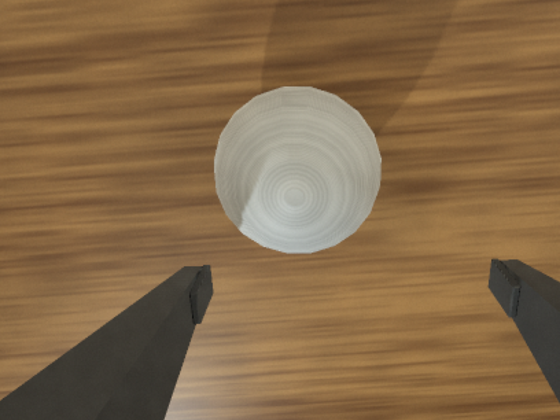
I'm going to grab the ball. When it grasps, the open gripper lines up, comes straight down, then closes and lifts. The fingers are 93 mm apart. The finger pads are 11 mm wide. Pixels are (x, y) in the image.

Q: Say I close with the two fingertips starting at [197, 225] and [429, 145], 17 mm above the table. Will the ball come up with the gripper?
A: Yes.
